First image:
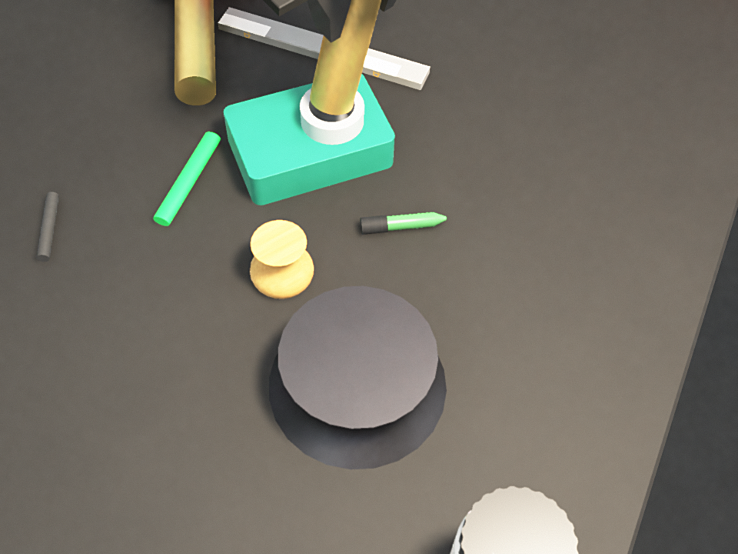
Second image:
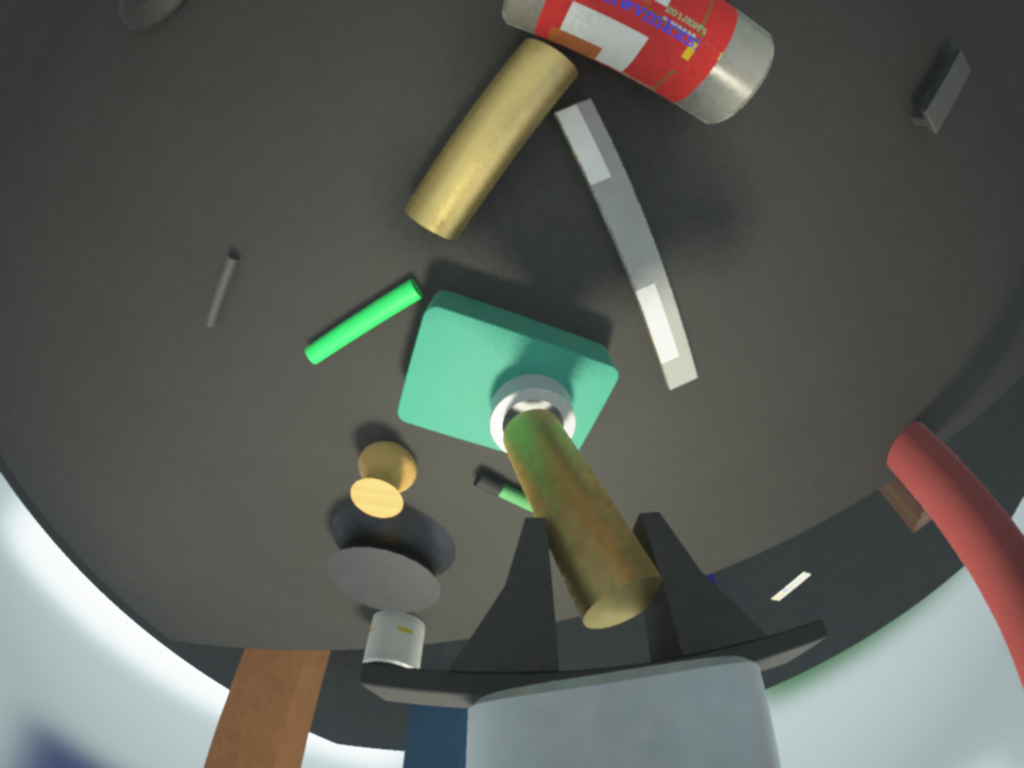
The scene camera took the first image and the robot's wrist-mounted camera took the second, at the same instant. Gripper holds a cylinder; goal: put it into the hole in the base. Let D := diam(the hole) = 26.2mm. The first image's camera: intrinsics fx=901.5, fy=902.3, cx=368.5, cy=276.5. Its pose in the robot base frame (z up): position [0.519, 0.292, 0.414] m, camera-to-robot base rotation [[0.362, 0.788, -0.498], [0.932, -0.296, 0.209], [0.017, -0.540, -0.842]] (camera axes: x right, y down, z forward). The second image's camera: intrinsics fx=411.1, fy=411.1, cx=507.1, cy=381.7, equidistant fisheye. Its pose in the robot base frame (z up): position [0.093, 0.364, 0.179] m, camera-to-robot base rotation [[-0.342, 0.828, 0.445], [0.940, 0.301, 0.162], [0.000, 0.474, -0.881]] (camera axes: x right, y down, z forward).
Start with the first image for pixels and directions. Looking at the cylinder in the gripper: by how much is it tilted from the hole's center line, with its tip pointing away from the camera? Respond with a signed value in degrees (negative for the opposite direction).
-9

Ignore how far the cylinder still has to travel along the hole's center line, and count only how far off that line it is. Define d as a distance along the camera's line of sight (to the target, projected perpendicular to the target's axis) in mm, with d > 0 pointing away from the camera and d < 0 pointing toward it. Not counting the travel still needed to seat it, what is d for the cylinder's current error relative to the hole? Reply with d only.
-1.0

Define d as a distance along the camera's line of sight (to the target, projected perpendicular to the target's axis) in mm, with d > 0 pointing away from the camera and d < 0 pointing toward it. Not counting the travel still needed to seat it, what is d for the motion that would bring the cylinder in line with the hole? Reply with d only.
1.0

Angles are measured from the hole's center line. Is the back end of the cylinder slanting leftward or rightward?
It slants rightward.

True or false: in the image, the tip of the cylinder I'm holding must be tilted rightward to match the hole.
True

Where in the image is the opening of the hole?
[331, 105]

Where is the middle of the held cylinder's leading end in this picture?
[331, 100]

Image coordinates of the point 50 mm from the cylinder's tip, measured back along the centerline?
[350, 24]

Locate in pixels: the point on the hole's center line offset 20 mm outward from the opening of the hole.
[331, 79]

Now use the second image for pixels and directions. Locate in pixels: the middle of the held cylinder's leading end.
[531, 434]

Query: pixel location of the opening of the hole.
[533, 426]

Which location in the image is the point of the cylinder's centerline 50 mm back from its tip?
[579, 521]

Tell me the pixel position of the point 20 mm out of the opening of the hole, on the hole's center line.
[535, 456]

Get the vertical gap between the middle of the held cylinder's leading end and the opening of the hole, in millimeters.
4.6 mm

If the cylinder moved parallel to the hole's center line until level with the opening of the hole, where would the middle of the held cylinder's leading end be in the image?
[531, 427]

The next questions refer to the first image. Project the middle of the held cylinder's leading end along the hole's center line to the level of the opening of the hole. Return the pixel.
[331, 106]
